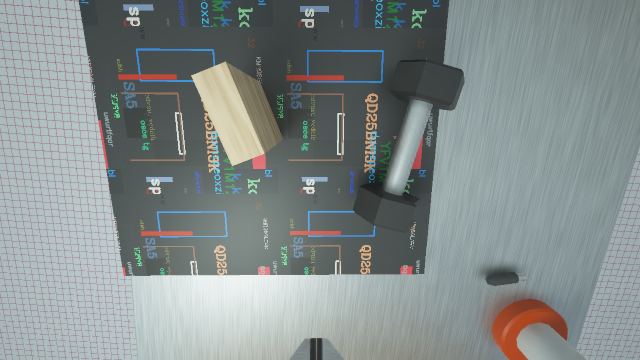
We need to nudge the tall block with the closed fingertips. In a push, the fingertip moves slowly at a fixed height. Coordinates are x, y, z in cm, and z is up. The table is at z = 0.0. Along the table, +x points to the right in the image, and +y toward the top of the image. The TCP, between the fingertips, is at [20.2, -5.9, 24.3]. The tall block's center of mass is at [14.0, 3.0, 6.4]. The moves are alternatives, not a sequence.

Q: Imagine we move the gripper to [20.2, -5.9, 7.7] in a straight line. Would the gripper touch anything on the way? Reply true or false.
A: false

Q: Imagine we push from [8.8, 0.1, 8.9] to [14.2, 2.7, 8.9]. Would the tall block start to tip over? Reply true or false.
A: true

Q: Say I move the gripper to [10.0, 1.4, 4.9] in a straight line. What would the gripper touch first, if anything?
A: The tall block

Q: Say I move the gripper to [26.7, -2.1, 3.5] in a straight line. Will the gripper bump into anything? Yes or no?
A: No
